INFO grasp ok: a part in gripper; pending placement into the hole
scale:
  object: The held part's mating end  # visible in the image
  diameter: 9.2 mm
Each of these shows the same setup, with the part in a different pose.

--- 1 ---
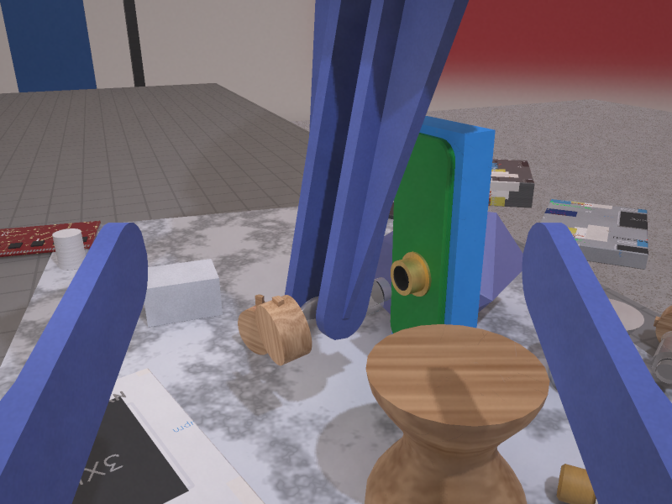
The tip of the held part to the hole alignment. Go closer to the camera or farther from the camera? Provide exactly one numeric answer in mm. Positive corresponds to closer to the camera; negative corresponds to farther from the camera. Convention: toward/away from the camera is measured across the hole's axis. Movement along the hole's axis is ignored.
-0.3
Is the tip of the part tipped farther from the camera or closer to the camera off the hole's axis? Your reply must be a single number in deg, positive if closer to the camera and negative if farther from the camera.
+3
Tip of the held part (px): (385, 288)
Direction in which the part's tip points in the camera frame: [0.85, -0.31, 0.43]

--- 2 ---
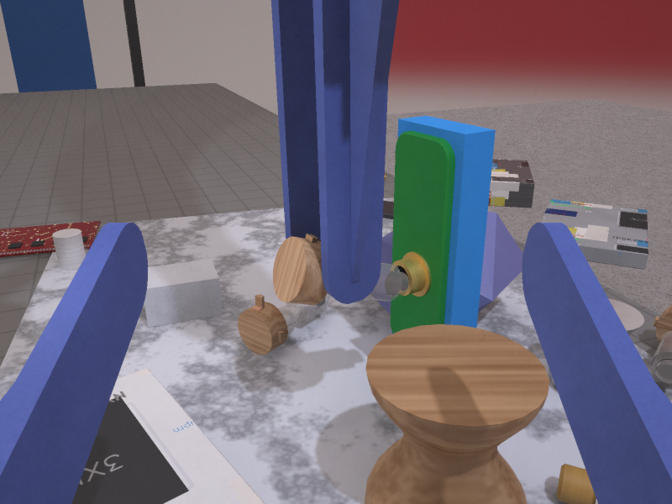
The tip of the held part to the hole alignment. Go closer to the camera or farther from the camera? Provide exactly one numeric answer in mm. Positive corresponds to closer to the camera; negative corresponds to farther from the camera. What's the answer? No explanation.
-3.6
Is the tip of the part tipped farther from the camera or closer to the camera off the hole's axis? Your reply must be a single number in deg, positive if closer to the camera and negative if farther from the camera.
-9
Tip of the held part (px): (401, 284)
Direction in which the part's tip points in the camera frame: [0.83, 0.13, 0.55]

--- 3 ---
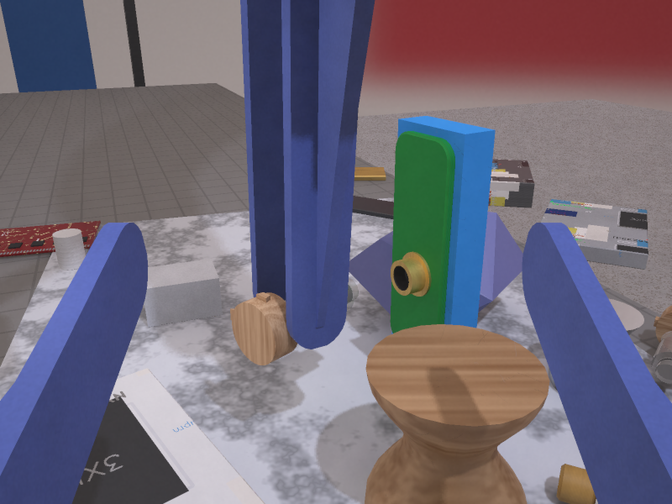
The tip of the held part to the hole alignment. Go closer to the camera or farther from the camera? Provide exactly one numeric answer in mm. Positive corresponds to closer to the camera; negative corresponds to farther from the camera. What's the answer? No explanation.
+10.3
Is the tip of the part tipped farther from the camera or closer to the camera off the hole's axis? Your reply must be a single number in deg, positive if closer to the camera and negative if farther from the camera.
-15
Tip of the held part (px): (350, 289)
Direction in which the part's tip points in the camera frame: [0.67, -0.26, 0.69]

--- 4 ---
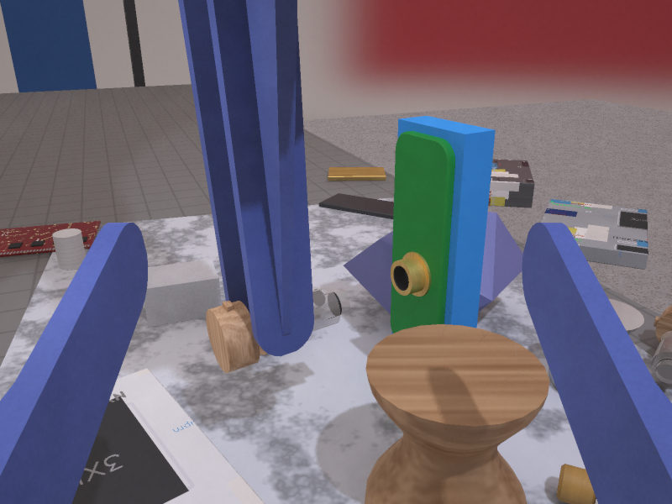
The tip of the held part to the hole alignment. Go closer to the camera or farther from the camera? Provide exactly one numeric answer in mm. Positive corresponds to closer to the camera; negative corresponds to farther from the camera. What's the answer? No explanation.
+2.5
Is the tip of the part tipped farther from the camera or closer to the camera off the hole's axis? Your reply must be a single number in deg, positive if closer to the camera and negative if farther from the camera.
+2
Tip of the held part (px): (344, 301)
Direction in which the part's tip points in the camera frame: [0.87, -0.24, 0.44]

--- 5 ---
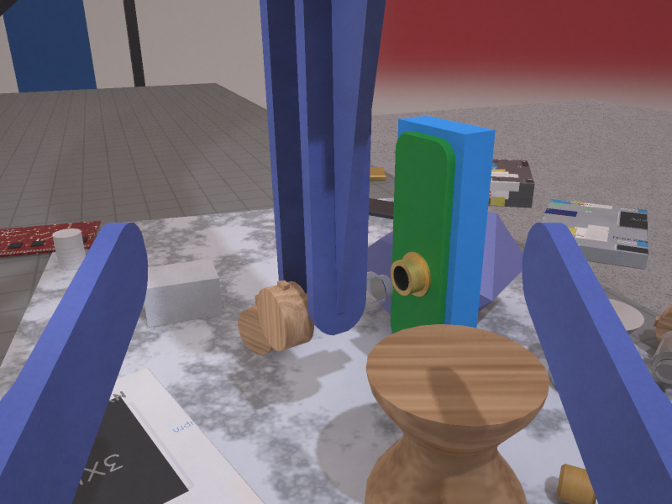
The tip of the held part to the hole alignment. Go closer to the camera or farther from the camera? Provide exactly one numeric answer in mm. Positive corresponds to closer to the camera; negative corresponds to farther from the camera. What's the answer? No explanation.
+0.6
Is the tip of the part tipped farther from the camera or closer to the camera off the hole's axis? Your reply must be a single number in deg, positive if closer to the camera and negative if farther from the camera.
-1
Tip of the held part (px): (386, 285)
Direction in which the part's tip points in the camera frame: [0.84, -0.21, 0.49]
